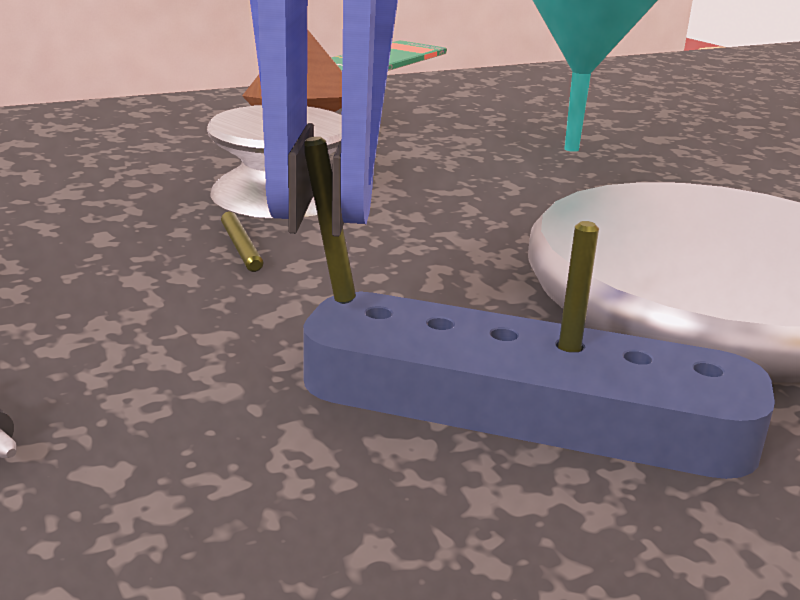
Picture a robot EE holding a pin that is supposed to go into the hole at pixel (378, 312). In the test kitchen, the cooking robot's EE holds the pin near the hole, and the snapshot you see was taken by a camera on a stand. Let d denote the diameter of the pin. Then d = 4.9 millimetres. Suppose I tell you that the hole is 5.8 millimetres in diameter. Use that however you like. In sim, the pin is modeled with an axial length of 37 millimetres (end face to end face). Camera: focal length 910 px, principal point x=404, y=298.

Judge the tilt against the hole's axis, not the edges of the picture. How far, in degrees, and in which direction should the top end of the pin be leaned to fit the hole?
11° to the right
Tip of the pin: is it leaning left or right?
Right.
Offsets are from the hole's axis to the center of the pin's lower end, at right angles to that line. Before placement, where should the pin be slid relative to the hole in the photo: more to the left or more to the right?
It should be slid more to the right.
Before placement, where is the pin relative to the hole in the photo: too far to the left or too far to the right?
It's too far to the left.
